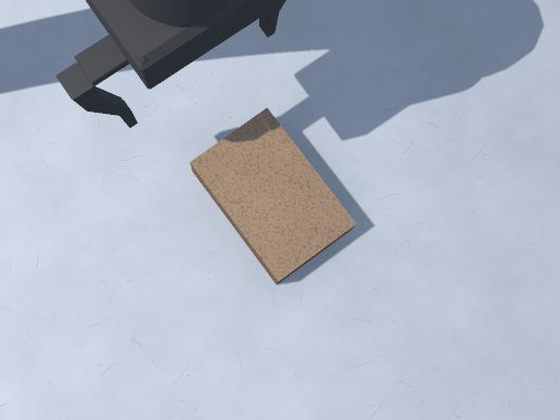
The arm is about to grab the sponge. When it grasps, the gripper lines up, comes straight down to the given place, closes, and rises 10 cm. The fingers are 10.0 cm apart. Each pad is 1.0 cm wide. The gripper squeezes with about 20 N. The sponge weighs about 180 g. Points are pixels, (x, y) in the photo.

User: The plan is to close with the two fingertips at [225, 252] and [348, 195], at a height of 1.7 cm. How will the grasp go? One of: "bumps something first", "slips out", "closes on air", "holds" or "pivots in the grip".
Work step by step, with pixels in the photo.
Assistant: Way in: clear.
The fingers overlap it by 1.3 cm from their tips.
Width at the pads: 7.1 cm
Once gripped, the pads press on it about 10° from head-on.
Weight: about 180 g
Center of mass: [271, 197], 2.4 cm horizontally from the middle of where it's gripped
The pads can hold that.
Answer: holds
